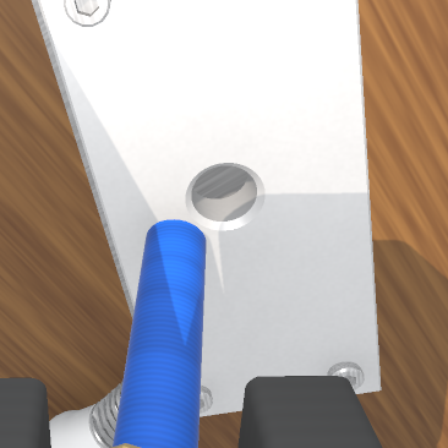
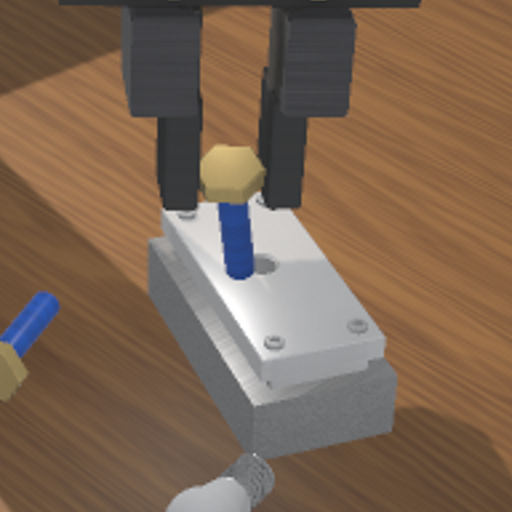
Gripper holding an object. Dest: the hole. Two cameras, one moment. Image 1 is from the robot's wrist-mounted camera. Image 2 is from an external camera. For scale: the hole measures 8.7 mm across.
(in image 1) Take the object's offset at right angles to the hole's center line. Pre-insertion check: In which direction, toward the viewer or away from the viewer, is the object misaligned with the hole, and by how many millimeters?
Away from the viewer, 4 mm
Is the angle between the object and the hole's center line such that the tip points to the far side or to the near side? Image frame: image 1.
Near side
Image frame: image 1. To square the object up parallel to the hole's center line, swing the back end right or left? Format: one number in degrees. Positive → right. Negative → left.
10
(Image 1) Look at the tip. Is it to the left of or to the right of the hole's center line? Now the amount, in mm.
7 mm left
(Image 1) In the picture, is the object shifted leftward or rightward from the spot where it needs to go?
It's shifted leftward.
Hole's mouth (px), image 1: (225, 197)
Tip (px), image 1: (175, 241)
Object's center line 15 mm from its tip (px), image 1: (166, 338)
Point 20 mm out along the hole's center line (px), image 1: (256, 303)
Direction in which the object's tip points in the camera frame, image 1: [0.16, -0.60, 0.78]
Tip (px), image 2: (240, 269)
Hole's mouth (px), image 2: (260, 263)
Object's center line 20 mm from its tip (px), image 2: (234, 213)
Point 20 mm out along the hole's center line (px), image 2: (263, 199)
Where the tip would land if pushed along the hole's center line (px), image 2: (240, 276)
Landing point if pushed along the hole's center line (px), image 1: (174, 232)
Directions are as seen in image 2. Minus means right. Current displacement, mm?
5 mm
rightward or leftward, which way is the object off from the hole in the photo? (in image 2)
leftward
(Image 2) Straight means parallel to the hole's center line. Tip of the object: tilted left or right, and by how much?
Right by 6°
